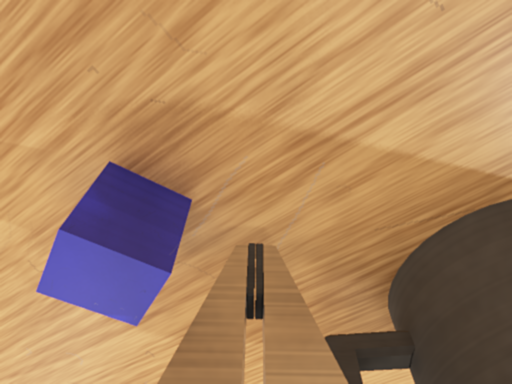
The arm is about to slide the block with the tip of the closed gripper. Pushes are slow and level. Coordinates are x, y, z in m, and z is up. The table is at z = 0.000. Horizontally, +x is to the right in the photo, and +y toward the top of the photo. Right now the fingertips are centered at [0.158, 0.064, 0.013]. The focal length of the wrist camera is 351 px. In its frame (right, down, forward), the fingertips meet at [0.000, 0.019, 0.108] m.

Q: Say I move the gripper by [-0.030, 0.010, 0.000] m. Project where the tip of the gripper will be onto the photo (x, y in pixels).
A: [151, 228]

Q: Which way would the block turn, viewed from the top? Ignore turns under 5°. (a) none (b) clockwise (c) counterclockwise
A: c

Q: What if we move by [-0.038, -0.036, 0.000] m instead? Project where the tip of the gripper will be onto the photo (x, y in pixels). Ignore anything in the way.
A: [150, 326]

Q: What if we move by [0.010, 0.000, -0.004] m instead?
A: [286, 246]

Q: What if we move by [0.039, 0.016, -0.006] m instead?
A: [388, 203]

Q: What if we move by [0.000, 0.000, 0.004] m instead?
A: [255, 265]
